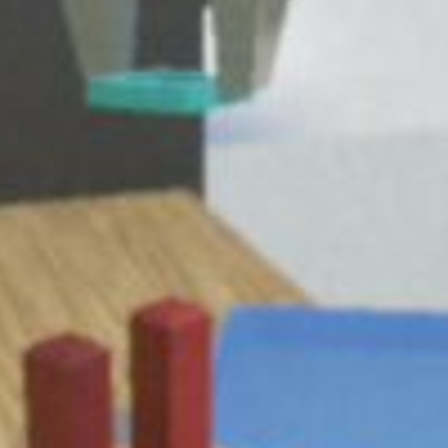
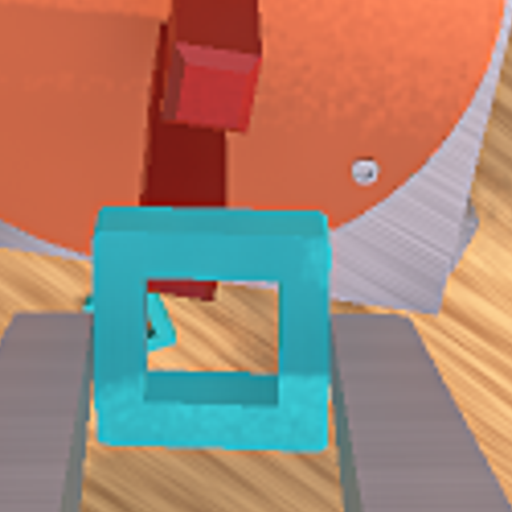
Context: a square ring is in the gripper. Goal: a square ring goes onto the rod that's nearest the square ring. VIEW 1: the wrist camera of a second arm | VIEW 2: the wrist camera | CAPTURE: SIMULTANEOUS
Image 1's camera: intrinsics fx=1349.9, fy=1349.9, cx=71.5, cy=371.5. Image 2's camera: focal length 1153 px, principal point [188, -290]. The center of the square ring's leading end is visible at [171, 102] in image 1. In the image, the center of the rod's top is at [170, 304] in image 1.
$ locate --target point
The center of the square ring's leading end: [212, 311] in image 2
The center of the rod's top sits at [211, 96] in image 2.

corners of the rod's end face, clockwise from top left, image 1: [140, 305], [170, 294], [200, 304], [170, 315]
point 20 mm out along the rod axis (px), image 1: [169, 196]
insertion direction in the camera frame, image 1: [0.03, 0.92, 0.39]
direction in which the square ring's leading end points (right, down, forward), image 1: [0.01, 0.95, 0.31]
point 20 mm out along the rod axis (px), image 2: [211, 202]
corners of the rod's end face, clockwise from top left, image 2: [185, 63], [247, 73], [236, 128], [176, 118]
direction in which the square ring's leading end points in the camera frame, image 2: [0.05, -0.16, 0.99]
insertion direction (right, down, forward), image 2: [0.02, -0.23, 0.97]
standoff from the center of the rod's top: 36.2 mm
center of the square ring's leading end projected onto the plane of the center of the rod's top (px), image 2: [212, 92]
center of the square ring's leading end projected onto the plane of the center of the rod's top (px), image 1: [172, 304]

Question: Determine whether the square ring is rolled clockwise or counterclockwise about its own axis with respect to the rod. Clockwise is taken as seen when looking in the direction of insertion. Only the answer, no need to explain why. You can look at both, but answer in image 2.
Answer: counterclockwise

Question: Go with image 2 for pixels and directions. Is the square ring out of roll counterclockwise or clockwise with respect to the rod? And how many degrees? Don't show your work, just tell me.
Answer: counterclockwise, 10 degrees

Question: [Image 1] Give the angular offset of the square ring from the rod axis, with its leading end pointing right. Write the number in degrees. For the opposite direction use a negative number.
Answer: -1

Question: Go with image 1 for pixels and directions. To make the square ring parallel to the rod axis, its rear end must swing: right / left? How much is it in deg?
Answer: left, 1 degree
